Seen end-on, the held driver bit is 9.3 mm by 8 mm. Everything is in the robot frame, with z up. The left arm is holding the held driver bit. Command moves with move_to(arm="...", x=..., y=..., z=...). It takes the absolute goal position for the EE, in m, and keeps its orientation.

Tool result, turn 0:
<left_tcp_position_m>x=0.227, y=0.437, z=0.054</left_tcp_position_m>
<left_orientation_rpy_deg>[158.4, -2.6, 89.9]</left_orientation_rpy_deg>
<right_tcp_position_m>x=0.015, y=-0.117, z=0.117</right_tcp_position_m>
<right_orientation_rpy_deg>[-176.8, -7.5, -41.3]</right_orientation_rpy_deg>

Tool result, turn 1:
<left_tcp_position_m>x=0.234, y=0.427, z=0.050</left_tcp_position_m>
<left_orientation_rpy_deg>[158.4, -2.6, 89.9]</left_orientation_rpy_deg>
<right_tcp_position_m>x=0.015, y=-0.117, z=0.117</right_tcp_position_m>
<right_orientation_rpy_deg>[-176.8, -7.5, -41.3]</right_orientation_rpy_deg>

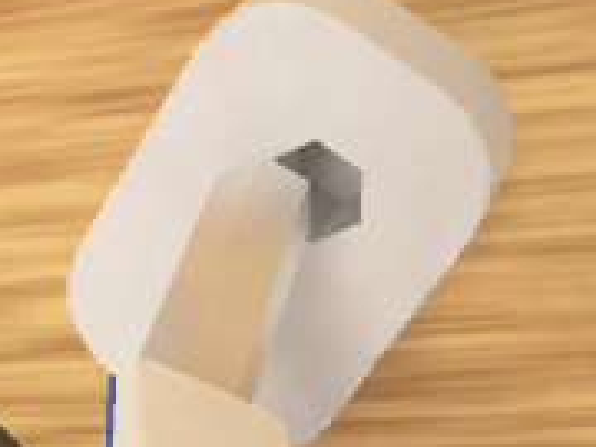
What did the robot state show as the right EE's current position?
x=0.015, y=-0.117, z=0.117
